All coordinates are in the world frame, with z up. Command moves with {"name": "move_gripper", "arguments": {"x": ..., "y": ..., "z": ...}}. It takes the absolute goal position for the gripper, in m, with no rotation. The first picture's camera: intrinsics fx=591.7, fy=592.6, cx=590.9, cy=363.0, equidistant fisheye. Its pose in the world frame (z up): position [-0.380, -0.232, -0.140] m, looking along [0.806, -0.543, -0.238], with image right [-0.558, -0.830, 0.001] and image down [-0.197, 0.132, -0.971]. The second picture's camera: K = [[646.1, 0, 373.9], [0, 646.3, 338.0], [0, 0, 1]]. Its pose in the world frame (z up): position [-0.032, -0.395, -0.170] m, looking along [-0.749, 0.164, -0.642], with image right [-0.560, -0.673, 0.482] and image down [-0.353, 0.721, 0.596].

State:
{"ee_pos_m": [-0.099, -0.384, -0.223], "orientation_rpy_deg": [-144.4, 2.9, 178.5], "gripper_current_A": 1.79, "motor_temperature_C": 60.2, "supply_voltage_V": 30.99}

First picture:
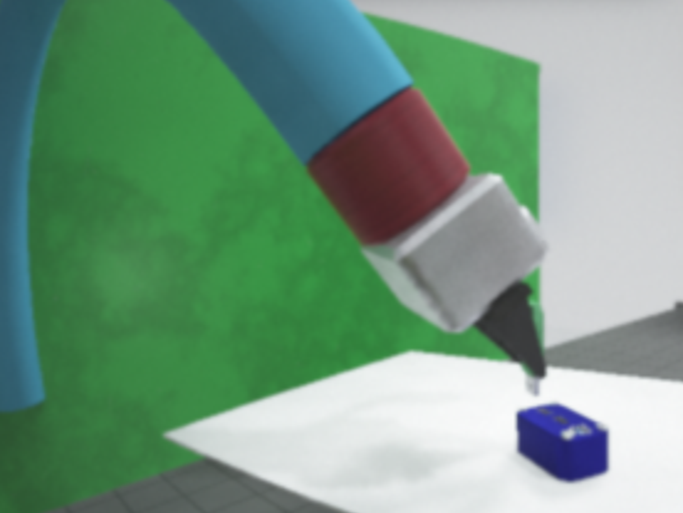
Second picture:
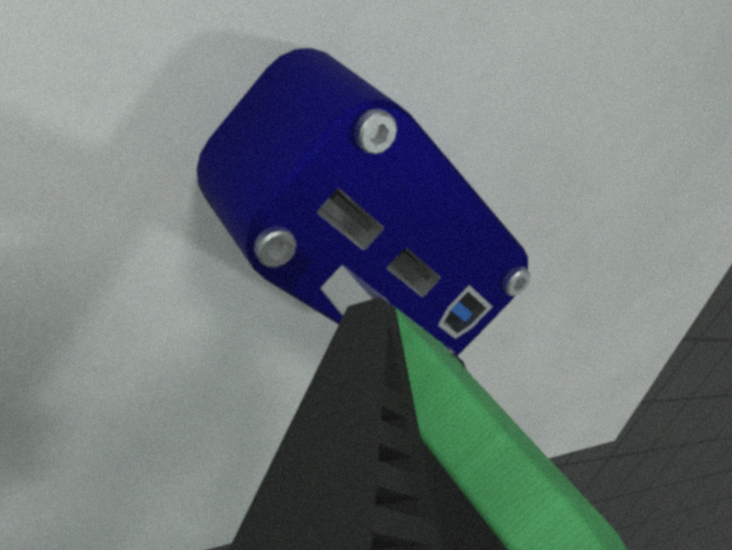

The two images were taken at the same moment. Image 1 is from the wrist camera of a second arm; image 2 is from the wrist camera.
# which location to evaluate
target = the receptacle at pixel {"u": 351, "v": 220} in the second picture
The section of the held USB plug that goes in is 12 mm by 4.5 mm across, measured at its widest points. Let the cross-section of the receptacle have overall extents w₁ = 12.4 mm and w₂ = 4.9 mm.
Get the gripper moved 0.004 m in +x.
{"name": "move_gripper", "arguments": {"x": -0.095, "y": -0.384, "z": -0.223}}
